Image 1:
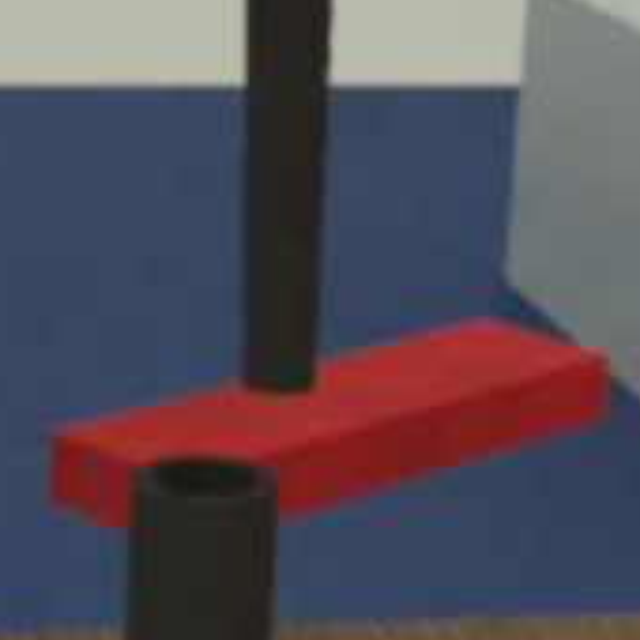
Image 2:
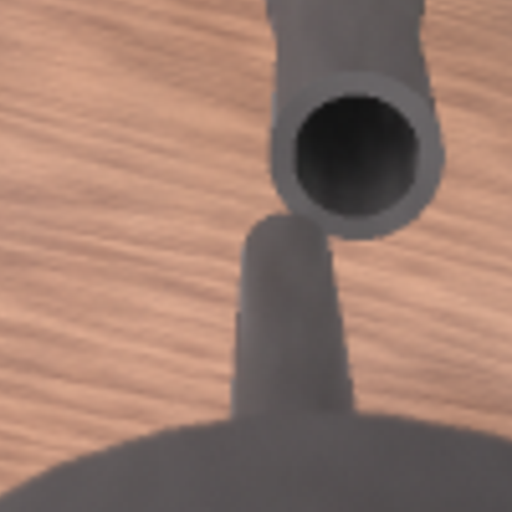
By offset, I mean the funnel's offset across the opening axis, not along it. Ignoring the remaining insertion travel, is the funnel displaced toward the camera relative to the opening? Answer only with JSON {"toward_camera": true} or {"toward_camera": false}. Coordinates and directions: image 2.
{"toward_camera": false}
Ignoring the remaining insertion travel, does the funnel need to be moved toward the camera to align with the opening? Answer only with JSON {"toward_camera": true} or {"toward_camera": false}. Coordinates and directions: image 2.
{"toward_camera": true}
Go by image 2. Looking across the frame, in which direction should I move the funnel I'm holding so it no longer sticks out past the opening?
To the right.
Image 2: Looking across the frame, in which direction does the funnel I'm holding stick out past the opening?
To the left.
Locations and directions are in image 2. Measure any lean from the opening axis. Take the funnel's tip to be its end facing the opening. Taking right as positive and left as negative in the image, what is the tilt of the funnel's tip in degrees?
-2°
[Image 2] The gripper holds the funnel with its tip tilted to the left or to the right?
The tip is tilted to the left.
